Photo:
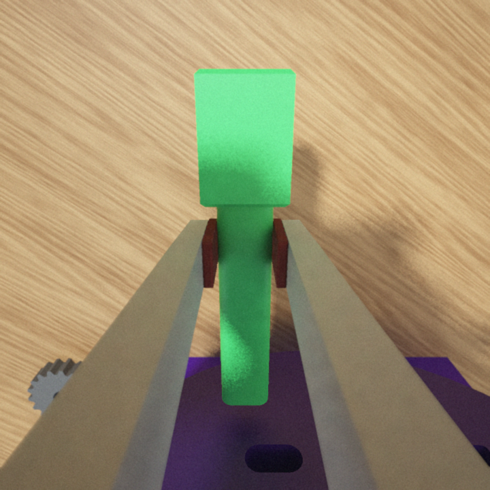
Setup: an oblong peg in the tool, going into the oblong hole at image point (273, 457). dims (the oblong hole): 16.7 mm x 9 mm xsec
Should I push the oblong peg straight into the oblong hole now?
No. Shift the oblong peg 9.0 mm to the right and 14.8 mm toward the viewer. Then guide it straight in.

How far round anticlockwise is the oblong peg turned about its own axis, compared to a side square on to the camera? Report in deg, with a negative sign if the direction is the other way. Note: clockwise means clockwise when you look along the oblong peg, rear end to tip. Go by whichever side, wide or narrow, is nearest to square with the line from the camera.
0
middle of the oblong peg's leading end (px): (244, 397)
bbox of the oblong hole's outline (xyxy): [245, 444, 302, 472]
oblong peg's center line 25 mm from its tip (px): (244, 330)

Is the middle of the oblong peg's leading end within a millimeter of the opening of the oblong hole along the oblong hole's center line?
no
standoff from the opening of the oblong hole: 7.8 mm
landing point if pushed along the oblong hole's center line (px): (244, 415)
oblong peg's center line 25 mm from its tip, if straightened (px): (244, 330)
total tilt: 0°
